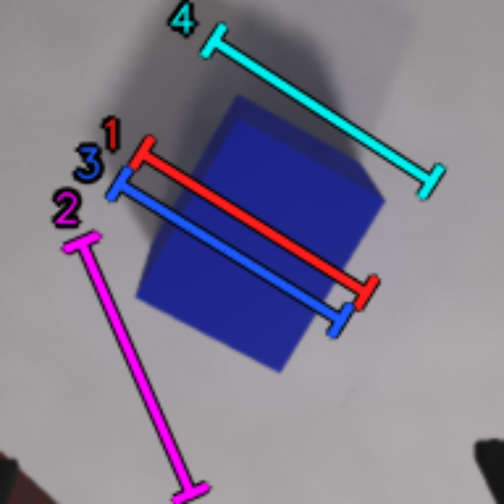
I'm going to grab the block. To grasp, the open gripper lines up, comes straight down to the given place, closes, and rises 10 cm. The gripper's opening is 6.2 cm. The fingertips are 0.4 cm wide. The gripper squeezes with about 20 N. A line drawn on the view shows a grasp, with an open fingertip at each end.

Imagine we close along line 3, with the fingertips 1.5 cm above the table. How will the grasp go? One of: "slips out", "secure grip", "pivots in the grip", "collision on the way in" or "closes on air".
secure grip
